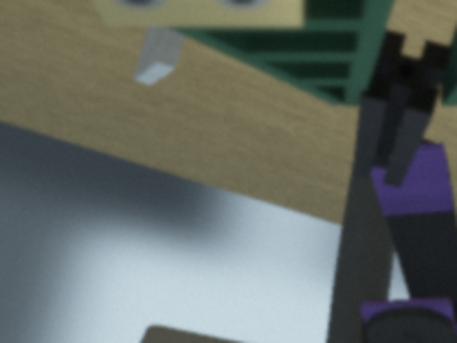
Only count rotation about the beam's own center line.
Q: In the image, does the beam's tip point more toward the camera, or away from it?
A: Away

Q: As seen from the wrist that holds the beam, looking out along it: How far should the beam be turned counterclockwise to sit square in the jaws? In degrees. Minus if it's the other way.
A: +17

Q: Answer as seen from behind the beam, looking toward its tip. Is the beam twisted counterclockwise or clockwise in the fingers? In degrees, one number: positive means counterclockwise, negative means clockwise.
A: -17
